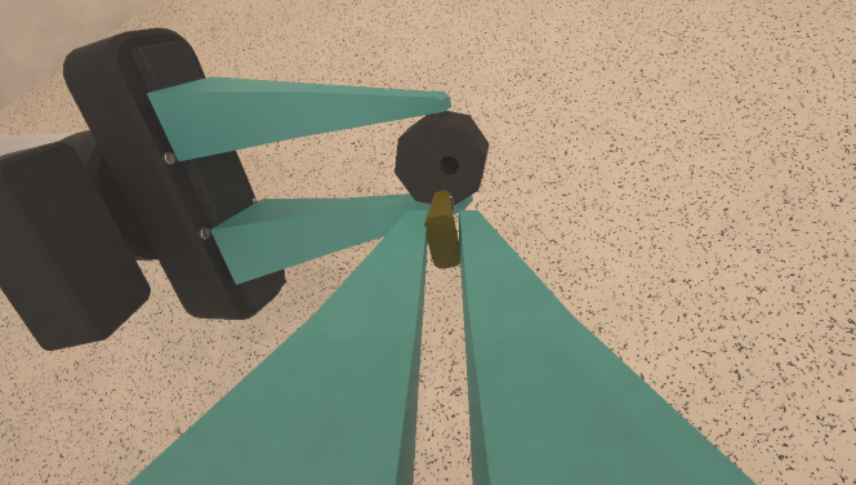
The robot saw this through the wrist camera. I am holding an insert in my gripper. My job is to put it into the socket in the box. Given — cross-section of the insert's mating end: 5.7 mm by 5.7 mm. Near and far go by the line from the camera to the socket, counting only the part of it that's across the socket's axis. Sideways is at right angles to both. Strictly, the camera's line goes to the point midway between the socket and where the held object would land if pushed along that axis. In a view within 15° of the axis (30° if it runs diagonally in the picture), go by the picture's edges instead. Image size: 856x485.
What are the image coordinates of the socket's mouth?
(449, 165)
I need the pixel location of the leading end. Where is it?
(443, 198)
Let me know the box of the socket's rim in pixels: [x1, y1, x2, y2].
[439, 156, 458, 174]
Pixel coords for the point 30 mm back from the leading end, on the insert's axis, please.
(443, 239)
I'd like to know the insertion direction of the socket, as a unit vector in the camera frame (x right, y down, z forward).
[0.16, -0.42, 0.89]
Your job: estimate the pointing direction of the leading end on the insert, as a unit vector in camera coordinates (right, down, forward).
[-0.02, -0.38, 0.92]
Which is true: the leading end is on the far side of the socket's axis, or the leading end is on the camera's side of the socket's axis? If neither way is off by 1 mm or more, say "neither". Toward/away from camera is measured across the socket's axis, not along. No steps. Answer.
far side
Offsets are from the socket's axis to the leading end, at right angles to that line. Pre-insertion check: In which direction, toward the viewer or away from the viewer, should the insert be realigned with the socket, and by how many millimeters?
Toward the viewer, 6.7 mm
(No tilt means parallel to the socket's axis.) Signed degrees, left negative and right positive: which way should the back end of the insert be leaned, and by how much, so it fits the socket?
-8°
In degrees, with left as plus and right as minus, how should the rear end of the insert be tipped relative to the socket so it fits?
+8°
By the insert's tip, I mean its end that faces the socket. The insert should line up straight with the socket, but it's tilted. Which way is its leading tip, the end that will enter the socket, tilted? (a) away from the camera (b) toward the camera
a
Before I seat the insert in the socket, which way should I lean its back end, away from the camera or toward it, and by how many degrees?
Away from the camera, by 7 degrees.
